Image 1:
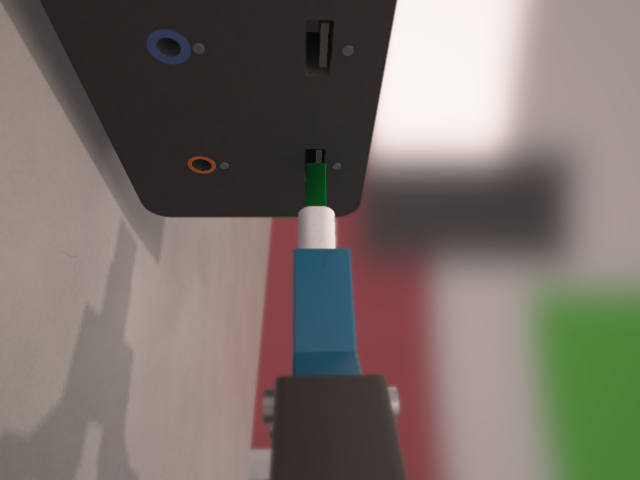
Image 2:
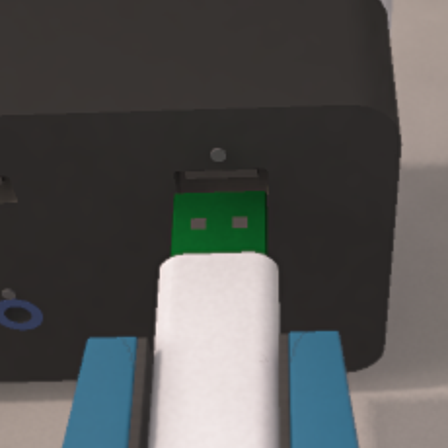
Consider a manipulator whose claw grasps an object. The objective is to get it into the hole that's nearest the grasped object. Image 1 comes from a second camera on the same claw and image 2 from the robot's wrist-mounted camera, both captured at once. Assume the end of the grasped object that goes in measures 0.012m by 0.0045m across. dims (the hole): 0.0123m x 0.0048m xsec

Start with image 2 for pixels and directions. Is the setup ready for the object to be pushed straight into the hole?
Yes. It's lined up and straight, so slide it straight in.
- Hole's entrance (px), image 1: (314, 165)
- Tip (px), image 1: (315, 178)
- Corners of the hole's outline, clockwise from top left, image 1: (304, 148), (326, 148), (324, 180), (304, 180)
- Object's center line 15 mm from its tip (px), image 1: (316, 234)
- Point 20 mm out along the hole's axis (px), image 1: (316, 239)
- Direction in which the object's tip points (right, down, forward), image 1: [-0.02, -0.88, 0.47]
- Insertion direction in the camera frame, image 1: [-0.02, -0.88, 0.47]
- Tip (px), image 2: (221, 203)
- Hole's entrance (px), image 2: (221, 183)
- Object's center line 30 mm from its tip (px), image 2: (216, 392)
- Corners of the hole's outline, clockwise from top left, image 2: (173, 171), (267, 168), (268, 195), (177, 197)
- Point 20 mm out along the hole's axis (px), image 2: (218, 300)
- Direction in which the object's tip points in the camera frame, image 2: [-0.02, -0.84, 0.55]
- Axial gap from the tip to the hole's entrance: 3.6 mm
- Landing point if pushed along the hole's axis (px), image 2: (222, 183)
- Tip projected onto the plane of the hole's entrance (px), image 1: (314, 165)

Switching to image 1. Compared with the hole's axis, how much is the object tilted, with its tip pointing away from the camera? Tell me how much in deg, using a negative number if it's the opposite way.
0
